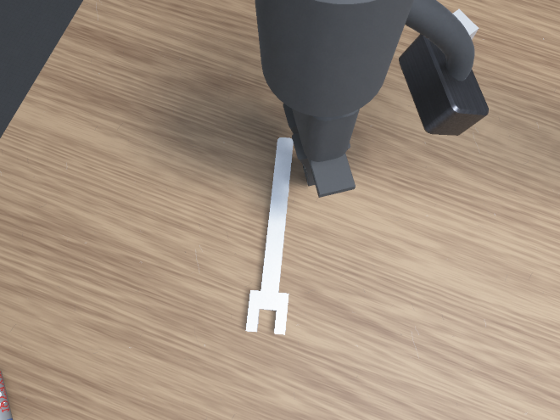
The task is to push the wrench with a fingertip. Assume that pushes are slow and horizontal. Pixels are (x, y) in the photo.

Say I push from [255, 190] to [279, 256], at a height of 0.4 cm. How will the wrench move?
It slides along with almost no turn.
